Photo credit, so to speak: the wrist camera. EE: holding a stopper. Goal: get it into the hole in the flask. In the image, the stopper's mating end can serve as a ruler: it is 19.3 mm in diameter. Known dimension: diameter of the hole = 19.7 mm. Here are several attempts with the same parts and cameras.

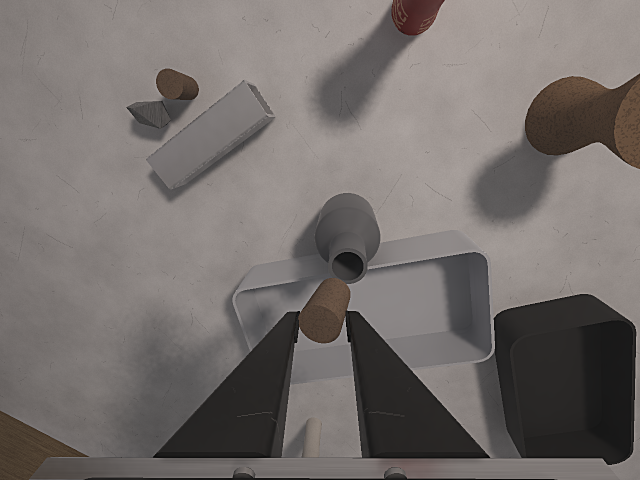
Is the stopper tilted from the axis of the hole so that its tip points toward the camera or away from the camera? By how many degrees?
toward, 1 degree
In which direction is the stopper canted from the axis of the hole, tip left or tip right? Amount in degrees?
right, 12 degrees
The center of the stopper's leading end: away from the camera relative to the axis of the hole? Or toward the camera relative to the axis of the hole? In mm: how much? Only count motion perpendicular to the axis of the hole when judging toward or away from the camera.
away, 2 mm
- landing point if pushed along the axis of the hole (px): x=335, y=269

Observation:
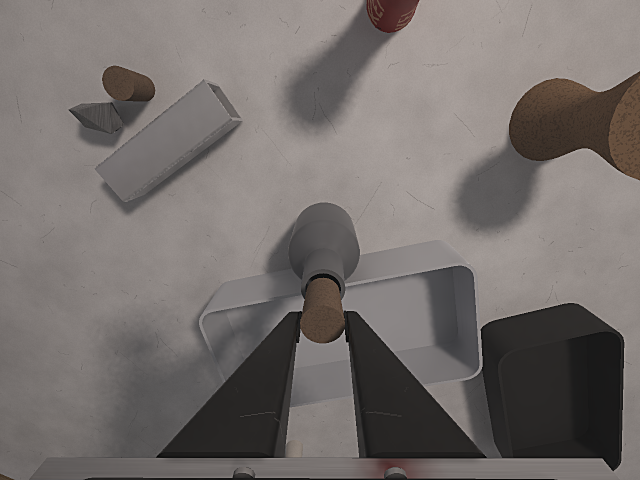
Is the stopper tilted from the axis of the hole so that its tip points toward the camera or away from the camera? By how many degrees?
0 degrees
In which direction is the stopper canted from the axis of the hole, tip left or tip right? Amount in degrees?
0 degrees
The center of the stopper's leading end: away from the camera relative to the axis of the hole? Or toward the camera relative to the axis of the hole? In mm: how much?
0 mm
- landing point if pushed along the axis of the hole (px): x=322, y=289

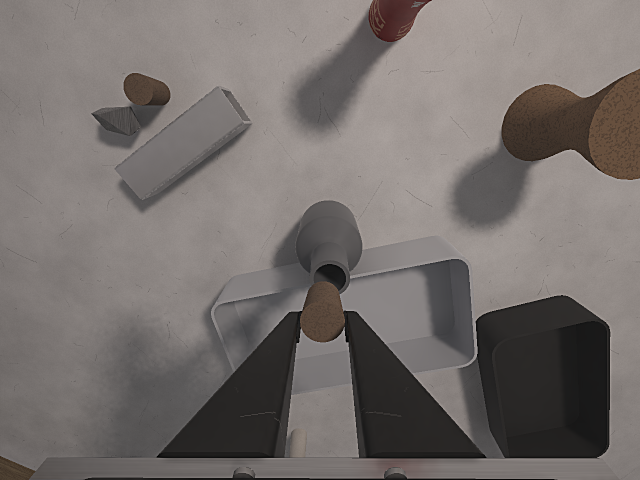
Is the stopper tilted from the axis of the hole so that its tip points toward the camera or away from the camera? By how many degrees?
away, 8 degrees
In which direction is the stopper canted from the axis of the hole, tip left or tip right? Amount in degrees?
0 degrees
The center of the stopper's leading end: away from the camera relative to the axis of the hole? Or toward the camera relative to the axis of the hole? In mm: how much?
away, 1 mm
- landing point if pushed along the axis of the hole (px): x=323, y=279

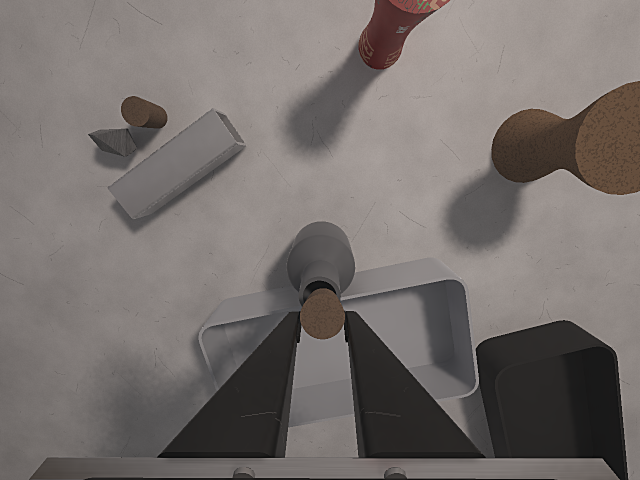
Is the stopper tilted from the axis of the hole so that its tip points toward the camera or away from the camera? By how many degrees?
away, 15 degrees
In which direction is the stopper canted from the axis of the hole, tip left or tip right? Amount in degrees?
right, 1 degree
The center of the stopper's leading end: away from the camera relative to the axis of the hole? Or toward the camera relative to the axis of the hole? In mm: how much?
0 mm
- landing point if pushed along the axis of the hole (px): x=323, y=296

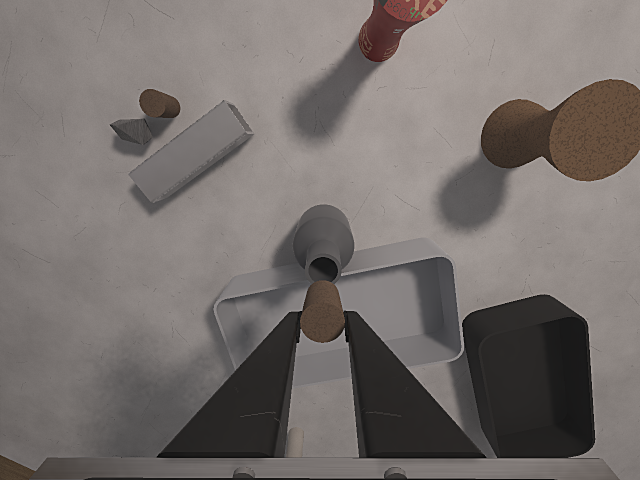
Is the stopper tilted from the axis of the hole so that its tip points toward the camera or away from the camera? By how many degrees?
away, 3 degrees
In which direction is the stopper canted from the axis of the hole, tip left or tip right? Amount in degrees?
0 degrees
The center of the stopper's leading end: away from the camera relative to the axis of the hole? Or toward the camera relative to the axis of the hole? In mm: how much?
toward, 2 mm
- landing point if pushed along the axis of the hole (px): x=323, y=267

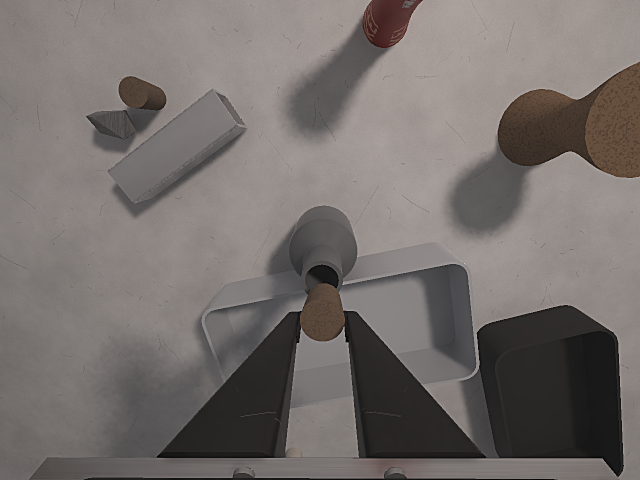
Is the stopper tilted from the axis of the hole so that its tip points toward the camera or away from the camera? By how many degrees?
away, 9 degrees
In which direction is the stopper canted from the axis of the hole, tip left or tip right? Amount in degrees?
right, 1 degree
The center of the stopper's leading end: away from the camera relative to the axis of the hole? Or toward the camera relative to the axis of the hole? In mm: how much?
away, 5 mm
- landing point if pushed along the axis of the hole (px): x=324, y=288

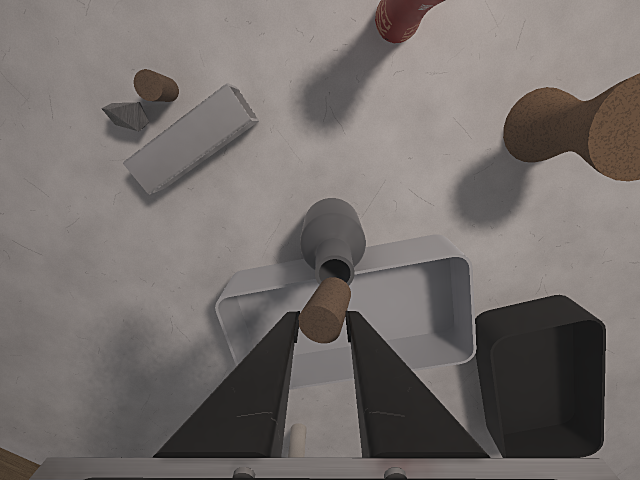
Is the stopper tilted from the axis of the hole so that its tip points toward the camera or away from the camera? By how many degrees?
toward, 1 degree
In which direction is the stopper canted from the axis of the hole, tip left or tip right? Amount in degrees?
right, 16 degrees
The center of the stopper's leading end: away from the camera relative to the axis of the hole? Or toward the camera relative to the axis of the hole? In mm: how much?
toward, 2 mm
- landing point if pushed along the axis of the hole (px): x=333, y=270
